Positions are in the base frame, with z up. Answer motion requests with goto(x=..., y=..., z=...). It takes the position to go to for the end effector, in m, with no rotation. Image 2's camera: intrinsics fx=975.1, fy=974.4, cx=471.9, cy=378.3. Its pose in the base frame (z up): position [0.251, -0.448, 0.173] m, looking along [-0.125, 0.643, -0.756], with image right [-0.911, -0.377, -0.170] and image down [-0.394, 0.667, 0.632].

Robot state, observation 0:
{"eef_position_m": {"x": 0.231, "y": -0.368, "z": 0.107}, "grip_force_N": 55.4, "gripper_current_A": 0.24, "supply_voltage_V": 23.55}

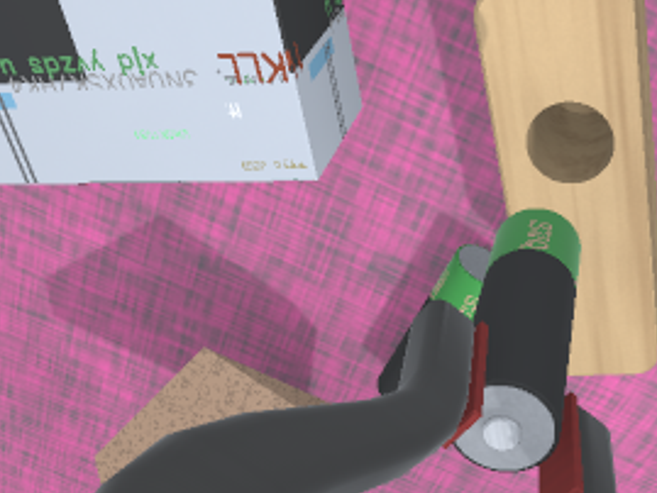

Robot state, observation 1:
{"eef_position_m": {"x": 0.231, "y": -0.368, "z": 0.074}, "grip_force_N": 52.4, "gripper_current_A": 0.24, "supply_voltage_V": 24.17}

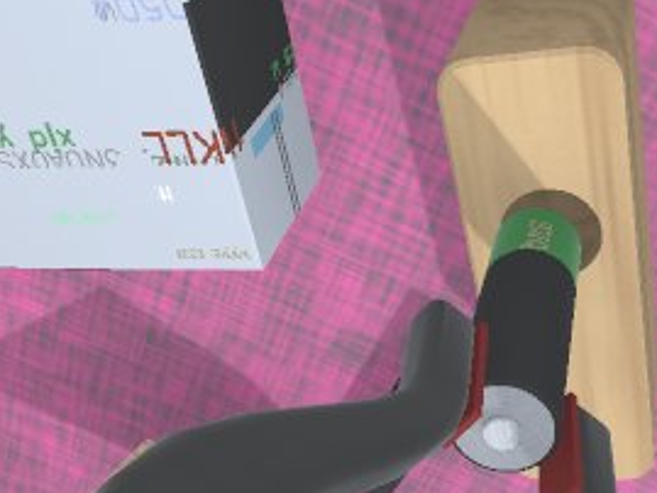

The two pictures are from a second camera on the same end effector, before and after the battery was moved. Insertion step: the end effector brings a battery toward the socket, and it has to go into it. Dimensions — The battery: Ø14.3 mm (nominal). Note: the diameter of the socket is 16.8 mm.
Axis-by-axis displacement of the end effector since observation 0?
{"x": 0.000, "y": 0.000, "z": -0.033}

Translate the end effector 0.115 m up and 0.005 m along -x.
goto(x=0.226, y=-0.368, z=0.189)
